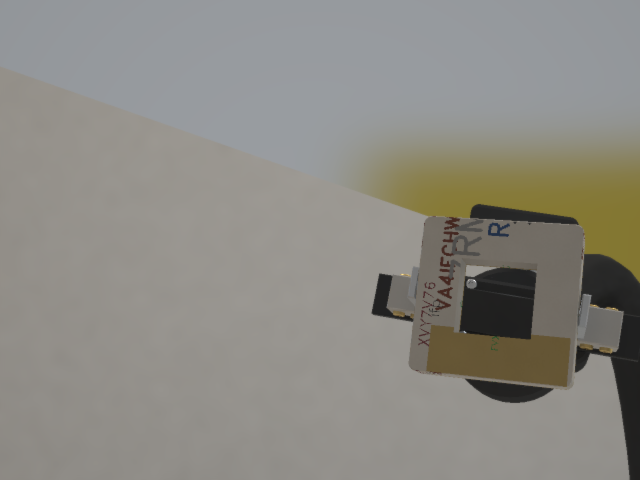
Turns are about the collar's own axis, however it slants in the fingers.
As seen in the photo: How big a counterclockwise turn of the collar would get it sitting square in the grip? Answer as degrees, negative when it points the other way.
-4

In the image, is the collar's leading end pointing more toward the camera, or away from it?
Toward

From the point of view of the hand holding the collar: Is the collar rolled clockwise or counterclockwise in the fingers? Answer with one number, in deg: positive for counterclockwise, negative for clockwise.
-4
